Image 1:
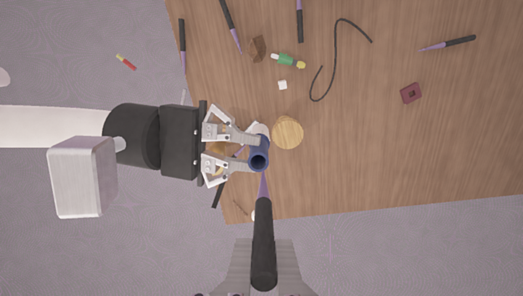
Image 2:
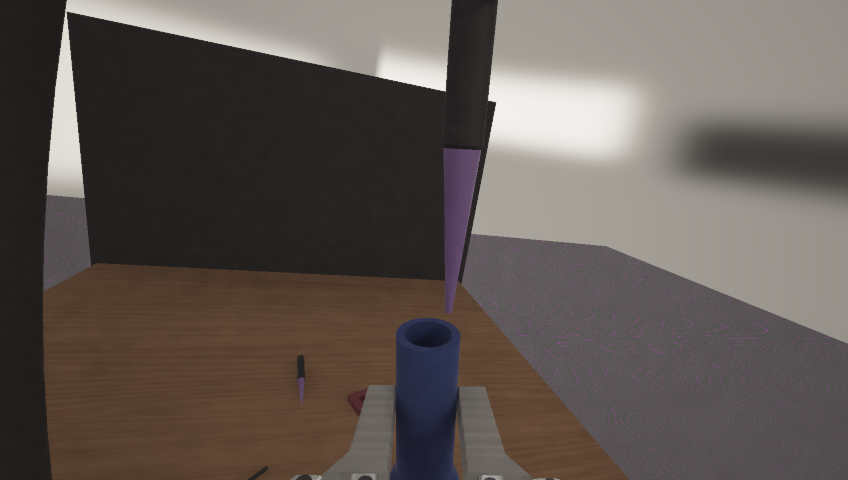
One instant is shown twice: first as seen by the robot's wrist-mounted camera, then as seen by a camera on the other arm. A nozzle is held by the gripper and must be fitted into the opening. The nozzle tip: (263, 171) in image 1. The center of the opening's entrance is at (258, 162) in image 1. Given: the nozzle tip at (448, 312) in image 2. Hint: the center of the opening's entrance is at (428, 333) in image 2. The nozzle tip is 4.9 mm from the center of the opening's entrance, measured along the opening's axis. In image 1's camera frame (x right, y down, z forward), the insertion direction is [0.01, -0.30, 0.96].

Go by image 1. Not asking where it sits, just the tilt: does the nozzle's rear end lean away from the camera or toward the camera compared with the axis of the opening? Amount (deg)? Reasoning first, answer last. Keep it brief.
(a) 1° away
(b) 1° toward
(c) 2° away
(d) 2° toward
Leading end at (263, 171)
50 mm back along its center line: (263, 200)
If it were straight, that would be at (263, 198)
The difference has a component of 2.2 px away from the camera
At about 1.2 px/mm, that's 2.2 / 1.2 = 1.8 mm
Its rear end leans asin(1.8 / 50) = 2° that way, so its leading end points toward the camera
Answer: c
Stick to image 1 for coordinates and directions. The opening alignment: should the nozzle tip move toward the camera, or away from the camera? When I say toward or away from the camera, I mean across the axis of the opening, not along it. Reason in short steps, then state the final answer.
Image 1: leading end at (263, 171), opening at (258, 162)
Image 2: leading end at (448, 312), opening at (428, 333)
Let g be the gap along the axis, d the offset away from image 1's camera, and s the offset to the right in image 1
s ≈ 5.0 mm
In image 1 it looks 8.4 mm out along the axis: 0.36 g + 0.93 d - 0.03 s = 8.4
In image 2 it looks 7.2 mm out along the axis: 0.86 g + 0.06 d + 0.51 s = 7.2
Solving: g = 4.9 mm, d = 7.3 mm
Answer: toward
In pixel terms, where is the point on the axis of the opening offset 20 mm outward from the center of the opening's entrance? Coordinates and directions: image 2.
(429, 276)
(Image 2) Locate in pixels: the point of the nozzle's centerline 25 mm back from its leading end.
(454, 240)
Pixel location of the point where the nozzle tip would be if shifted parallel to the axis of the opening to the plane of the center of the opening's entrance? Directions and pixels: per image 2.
(447, 325)
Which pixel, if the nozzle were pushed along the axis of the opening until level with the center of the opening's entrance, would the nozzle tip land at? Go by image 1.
(263, 169)
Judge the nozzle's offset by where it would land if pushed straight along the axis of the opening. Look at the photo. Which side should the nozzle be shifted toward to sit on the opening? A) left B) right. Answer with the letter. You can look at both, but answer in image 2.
A
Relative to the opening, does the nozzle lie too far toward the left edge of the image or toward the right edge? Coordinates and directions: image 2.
It lies too far toward the right edge.
